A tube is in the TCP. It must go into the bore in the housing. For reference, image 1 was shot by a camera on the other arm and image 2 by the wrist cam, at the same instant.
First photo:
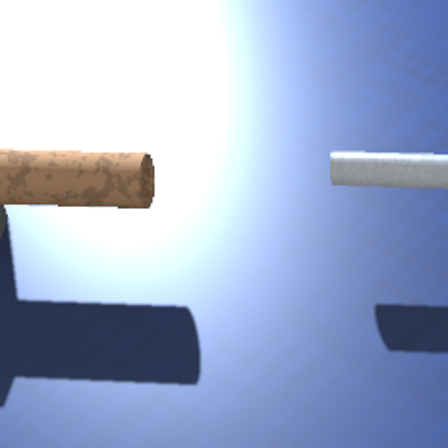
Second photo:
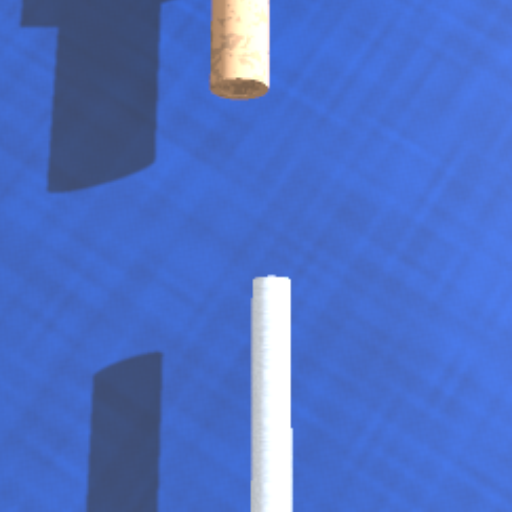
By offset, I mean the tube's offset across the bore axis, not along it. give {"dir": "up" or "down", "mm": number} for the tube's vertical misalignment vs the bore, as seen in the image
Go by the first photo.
{"dir": "up", "mm": 4}
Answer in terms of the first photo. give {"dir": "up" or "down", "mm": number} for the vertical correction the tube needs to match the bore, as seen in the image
{"dir": "down", "mm": 4}
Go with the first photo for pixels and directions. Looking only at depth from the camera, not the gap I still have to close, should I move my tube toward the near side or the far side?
Toward the near side.
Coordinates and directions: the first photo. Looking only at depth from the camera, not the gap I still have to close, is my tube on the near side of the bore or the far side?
It's on the far side.
